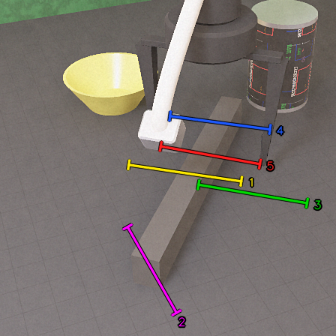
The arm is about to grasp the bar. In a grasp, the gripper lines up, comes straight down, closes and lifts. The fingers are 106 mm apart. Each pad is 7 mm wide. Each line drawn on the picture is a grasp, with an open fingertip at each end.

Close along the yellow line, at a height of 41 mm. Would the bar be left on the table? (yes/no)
yes
